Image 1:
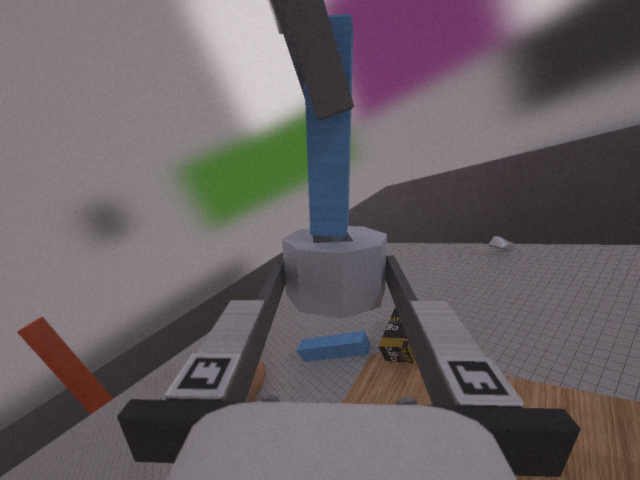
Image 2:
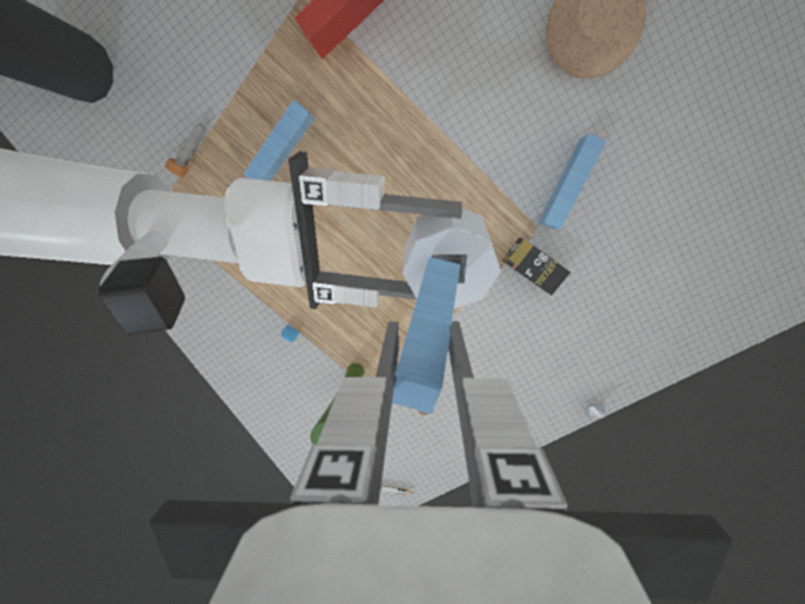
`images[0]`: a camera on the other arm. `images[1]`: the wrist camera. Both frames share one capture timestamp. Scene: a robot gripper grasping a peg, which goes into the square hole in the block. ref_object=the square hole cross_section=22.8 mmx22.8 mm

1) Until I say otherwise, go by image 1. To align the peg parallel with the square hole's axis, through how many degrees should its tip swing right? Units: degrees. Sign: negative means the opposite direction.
1
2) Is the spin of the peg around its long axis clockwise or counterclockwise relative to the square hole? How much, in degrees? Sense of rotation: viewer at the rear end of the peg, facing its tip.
clockwise, 12°
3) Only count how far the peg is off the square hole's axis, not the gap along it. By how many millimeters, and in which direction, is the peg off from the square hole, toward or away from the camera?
5.3 mm toward the camera
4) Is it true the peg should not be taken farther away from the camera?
No
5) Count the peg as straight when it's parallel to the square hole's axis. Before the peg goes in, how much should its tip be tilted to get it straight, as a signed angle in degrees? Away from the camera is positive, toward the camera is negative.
-9°
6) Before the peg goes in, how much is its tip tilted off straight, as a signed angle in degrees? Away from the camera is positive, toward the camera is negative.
+9°
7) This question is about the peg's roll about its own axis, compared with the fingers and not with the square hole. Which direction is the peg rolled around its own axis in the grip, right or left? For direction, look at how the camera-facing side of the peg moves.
left
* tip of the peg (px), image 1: (330, 229)
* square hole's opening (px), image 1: (331, 237)
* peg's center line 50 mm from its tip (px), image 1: (329, 138)
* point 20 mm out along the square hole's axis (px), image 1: (330, 204)
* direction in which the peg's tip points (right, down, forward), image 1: [0.02, 0.91, 0.42]
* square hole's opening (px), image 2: (448, 269)
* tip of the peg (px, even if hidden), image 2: (441, 272)
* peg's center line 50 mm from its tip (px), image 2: (429, 323)
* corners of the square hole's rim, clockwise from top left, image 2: (431, 254), (467, 253), (464, 283), (431, 284)
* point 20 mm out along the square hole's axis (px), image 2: (450, 286)
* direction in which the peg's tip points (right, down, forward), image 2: [0.21, -0.61, 0.77]
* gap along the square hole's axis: 0.58 cm
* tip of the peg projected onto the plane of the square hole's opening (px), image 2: (440, 268)
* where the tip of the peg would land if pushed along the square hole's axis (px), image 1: (330, 239)
